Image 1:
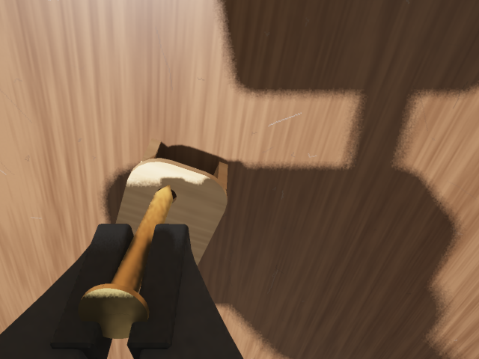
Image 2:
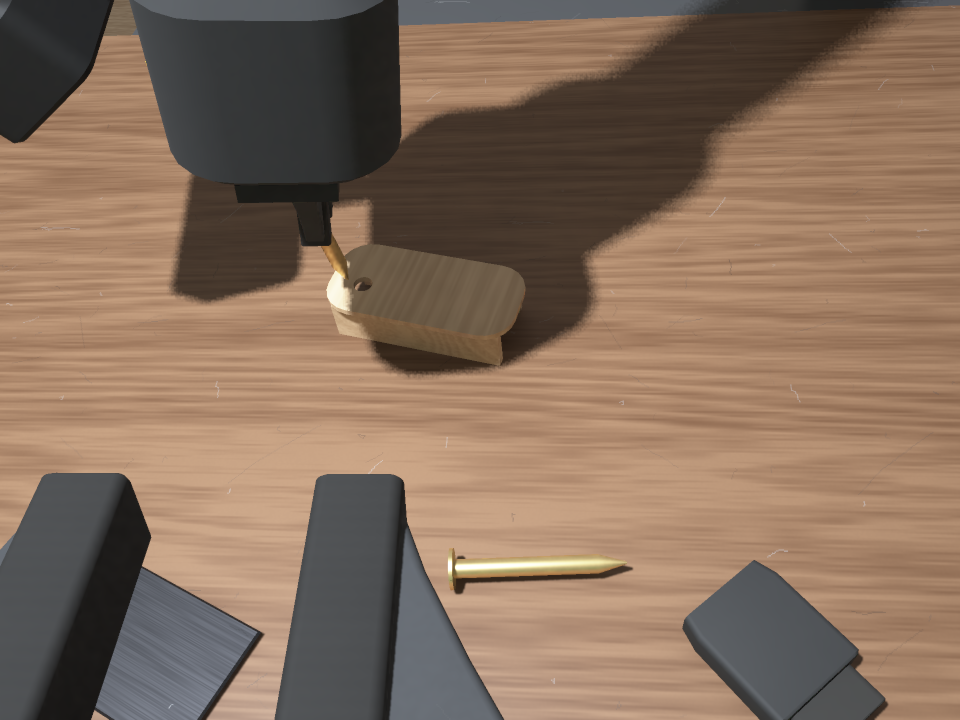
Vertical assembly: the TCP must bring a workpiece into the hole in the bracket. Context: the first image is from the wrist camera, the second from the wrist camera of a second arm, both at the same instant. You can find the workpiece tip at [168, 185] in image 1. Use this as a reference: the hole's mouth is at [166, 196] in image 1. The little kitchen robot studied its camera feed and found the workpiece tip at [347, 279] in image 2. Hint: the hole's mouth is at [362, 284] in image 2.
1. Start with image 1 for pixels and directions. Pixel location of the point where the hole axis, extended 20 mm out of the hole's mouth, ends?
[151, 245]
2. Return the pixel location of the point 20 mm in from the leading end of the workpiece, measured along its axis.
[152, 224]
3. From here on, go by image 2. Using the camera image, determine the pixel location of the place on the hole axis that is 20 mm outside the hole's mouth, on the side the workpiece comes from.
[350, 239]
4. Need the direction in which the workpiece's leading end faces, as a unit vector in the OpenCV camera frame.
[0.24, 0.59, 0.77]
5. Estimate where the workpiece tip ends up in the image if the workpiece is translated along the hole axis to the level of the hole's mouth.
[348, 282]
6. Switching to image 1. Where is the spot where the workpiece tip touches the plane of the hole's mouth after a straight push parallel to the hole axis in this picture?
[169, 183]
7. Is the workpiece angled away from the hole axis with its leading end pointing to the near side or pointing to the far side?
far side
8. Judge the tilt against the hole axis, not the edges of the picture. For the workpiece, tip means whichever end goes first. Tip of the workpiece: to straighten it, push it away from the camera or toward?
Toward
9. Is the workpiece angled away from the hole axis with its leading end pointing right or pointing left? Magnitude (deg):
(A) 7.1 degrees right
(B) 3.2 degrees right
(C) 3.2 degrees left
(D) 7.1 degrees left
B
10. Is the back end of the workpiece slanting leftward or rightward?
It slants leftward.
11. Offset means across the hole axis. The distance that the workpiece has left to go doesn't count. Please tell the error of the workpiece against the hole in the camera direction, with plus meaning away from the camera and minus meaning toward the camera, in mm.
-5.0 mm
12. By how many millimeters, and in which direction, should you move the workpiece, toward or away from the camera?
5.0 mm away from the camera
